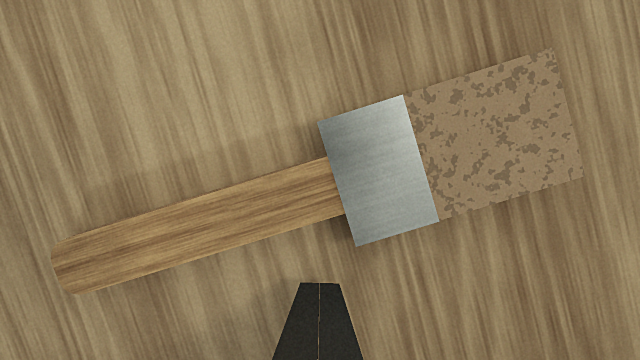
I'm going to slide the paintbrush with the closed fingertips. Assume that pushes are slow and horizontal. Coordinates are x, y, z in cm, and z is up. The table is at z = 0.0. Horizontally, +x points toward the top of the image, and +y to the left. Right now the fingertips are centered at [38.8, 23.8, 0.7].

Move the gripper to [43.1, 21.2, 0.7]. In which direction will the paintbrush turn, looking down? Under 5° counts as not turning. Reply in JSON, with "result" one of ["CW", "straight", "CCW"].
{"result": "CCW"}

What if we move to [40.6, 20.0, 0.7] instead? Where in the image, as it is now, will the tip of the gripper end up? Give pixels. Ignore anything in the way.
[441, 243]

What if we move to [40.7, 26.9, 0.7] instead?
[221, 239]
